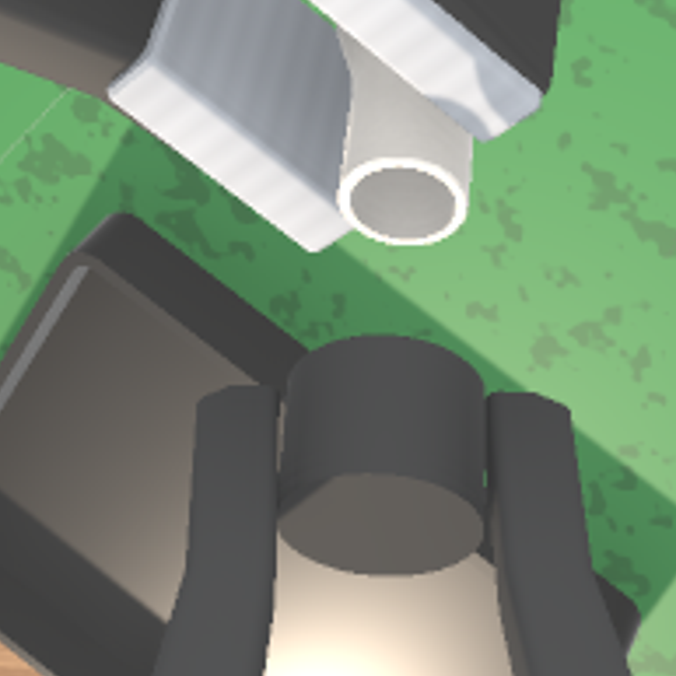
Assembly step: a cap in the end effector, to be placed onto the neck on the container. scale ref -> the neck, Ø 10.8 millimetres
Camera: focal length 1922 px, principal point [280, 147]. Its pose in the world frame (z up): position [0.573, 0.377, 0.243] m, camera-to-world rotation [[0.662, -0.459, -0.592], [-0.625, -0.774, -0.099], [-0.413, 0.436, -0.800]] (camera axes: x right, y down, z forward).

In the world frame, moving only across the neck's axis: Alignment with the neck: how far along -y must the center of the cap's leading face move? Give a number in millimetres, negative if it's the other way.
-4
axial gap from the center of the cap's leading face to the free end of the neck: 15 mm
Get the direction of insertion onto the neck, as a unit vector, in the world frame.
[0.00, 0.41, -0.91]
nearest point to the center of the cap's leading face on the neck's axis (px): [388, 342]
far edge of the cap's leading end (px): [380, 440]
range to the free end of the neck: 15.8 cm
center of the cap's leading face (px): [386, 388]
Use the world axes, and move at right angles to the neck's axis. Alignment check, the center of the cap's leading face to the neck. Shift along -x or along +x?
+x
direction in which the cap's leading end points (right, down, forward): [0.08, -0.77, 0.64]
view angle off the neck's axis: 48 degrees
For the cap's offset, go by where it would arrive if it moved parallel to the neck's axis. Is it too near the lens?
No
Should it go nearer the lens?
Yes
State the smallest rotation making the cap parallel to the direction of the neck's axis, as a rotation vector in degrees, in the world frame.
[-5, 1, 1]
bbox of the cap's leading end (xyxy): [288, 332, 485, 440]
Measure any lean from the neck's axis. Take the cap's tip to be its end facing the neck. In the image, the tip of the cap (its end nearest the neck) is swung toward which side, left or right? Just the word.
left
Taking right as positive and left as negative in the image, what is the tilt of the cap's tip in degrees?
-2°
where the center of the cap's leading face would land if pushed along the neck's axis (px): [400, 250]
